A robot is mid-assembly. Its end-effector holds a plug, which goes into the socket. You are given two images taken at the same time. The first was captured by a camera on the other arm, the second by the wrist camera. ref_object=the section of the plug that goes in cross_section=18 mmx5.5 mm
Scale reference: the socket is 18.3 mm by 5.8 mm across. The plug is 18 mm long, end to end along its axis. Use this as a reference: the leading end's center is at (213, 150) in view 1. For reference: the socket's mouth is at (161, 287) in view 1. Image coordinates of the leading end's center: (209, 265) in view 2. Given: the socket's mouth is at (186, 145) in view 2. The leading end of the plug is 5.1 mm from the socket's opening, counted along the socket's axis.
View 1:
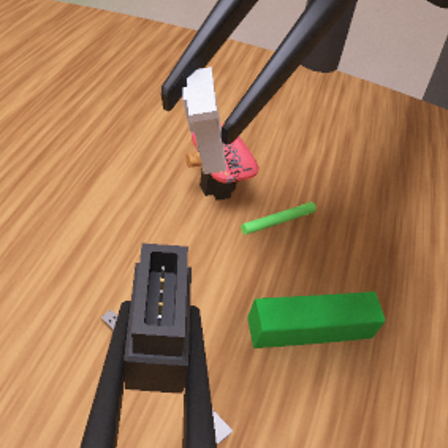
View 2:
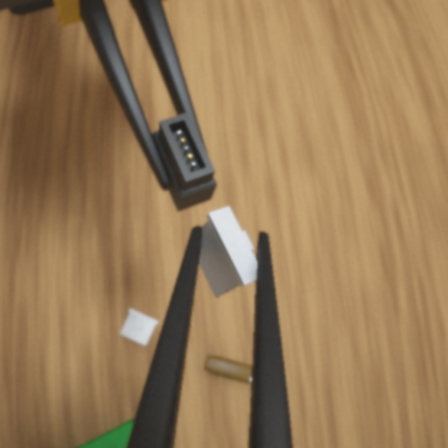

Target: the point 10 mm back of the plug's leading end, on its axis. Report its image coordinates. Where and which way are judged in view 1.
(206, 117)
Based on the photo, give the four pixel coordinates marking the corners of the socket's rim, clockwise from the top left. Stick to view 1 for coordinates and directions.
(150, 251), (178, 253), (174, 326), (143, 324)
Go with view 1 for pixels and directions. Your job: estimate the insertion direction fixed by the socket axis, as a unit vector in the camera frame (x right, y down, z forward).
[-0.03, 0.69, 0.73]
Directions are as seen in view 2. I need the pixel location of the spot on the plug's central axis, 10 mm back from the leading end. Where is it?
(223, 254)
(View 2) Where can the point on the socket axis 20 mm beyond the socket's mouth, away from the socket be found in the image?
(193, 112)
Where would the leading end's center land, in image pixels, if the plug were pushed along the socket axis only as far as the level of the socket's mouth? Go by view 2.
(206, 269)
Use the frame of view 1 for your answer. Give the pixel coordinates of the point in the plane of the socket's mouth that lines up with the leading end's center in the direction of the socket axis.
(211, 165)
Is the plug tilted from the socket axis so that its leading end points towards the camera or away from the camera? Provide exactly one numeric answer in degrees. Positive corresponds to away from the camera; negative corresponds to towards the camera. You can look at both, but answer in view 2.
-9
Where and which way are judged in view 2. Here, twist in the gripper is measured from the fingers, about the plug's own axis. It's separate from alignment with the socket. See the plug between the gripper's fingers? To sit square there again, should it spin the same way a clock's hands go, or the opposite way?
It should spin the same way as a clock's hands, by 34°.
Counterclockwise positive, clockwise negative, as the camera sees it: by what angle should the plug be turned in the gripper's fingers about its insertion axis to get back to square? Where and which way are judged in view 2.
-34°
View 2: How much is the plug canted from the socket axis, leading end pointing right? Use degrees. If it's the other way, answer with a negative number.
-12
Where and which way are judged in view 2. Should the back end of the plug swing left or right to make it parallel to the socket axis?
left
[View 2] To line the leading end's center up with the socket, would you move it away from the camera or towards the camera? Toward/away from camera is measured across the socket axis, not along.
away
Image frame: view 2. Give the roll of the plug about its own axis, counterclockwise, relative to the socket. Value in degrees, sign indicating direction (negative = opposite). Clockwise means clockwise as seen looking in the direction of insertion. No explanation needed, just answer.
+2
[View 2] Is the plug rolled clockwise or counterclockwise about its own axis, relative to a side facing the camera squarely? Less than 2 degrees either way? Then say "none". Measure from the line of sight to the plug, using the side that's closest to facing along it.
clockwise
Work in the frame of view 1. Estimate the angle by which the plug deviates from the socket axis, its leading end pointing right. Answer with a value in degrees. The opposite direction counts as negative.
+15
